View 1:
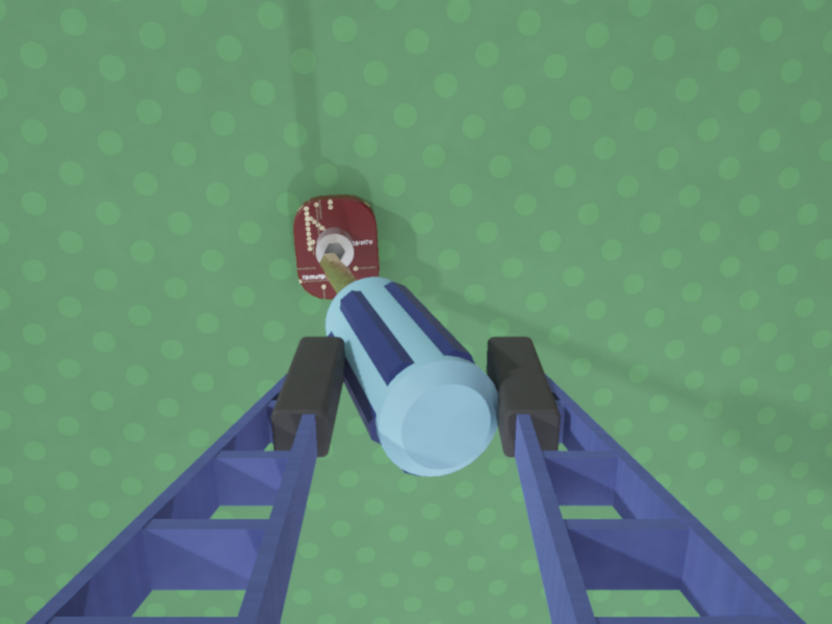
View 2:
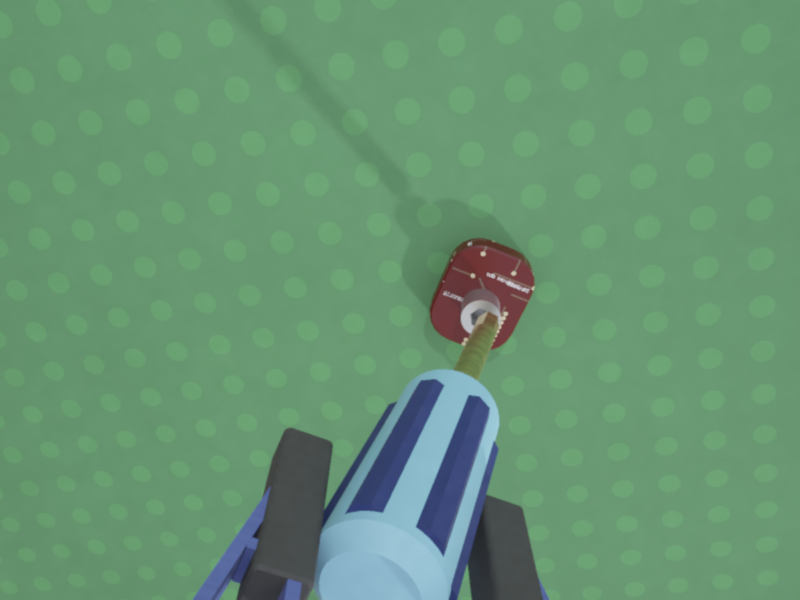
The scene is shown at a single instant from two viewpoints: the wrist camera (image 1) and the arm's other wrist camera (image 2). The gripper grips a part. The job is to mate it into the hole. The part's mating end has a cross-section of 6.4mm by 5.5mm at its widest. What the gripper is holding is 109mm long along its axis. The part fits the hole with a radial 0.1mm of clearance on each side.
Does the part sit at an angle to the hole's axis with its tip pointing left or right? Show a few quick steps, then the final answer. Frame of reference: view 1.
Tip at [329, 262]
50 mm back along its center line: [366, 314]
If it were straight, that would be at [326, 320]
The difference has a component of 39.8 px right
At about 4.24 px/mm, that's 39.8 / 4.24 = 9.4 mm
Its rear end leans asin(9.4 / 50) = 11° that way, so its tip points left
=> Left
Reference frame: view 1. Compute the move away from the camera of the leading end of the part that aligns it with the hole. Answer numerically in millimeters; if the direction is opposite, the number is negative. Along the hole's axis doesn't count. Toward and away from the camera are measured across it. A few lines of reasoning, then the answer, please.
View 1: tip at [329, 262], hole at [334, 252]
View 2: tip at [489, 321], hole at [480, 318]
Let g be the gap along the axis, d the offset away from view 1's camera, and s the offset to the right in view 1
s ≈ -1.5 mm
In view 1 it looks 2.9 mm out along the axis: 0.26 g + 0.96 d + 0.01 s = 2.9
In view 2 it looks 0.8 mm out along the axis: 0.43 g - 0.77 d - 0.47 s = 0.8
Solving: g = 3.8 mm, d = 2.0 mm
=> -2.0
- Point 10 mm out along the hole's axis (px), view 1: [334, 261]
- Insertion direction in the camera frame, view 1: [-0.10, -0.34, 0.94]
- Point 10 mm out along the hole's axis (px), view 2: [481, 334]
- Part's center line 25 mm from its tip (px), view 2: [473, 357]
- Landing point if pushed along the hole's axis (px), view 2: [488, 315]
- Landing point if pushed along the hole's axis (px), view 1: [329, 258]
